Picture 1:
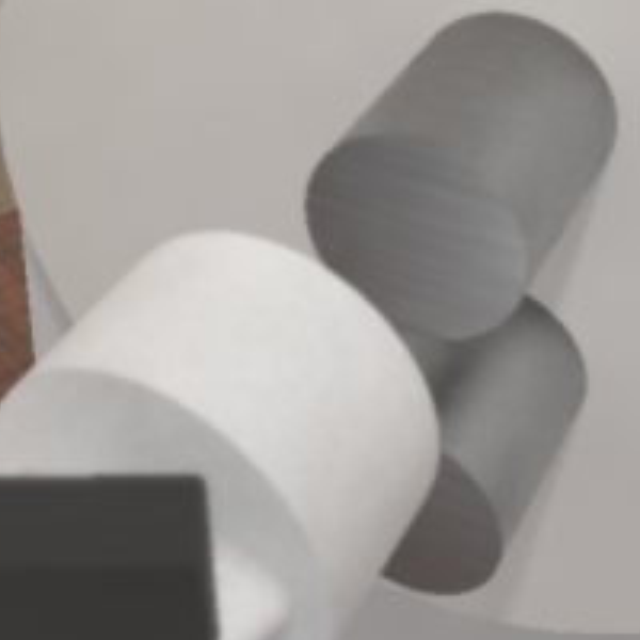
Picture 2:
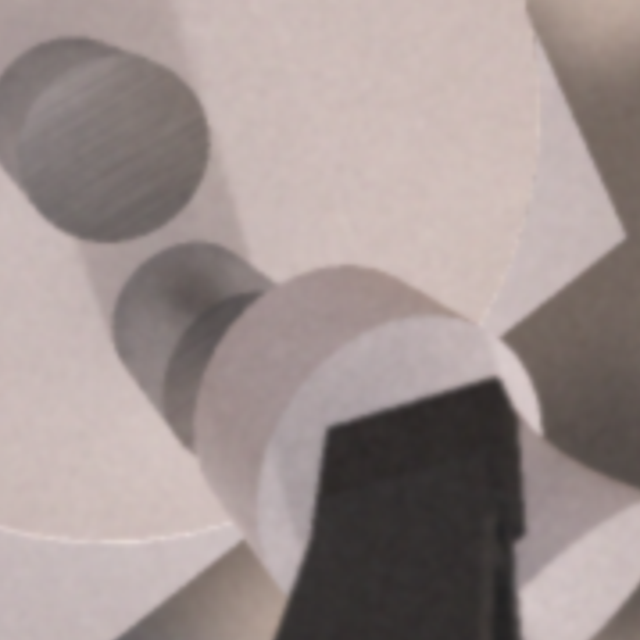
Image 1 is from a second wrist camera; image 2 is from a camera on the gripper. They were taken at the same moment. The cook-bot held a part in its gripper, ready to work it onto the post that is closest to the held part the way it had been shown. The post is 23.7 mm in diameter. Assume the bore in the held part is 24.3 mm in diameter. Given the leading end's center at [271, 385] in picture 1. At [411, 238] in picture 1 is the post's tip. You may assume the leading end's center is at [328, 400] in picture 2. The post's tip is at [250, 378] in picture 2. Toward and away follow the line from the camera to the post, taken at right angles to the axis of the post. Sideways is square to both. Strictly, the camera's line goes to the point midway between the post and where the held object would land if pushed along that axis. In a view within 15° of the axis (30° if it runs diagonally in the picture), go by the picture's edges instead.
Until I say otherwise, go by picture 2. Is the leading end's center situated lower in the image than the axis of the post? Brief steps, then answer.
Leading end at [328, 400], post at [250, 378]
Gap along the axis ≈ 22.5 mm
Pushed straight on, it lands at [263, 342]
Its miss has a component of 33.5 px toward the top of the picture
Scale that way ≈ 7.28 px/mm
Offset = 33.5 / 7.28 = 4.6 mm
Answer: No
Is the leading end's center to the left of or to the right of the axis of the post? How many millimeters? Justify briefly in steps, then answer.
Leading end at [328, 400], post at [250, 378]
Gap along the axis ≈ 22.5 mm
Pushed straight on, it lands at [263, 342]
Its miss has a component of 13.6 px to the right
Scale that way ≈ 7.25 px/mm
Offset = 13.6 / 7.25 = 1.9 mm
Answer: Right, 1.9 mm
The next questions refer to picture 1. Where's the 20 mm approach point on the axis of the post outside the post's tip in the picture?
[321, 355]
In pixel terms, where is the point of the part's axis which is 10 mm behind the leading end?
[216, 454]
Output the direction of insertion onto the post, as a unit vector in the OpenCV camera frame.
[0.55, -0.41, 0.73]
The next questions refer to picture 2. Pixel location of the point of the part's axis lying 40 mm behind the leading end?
[506, 560]
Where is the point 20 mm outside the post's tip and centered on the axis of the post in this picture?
[306, 434]
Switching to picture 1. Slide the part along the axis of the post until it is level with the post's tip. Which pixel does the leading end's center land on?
[375, 253]
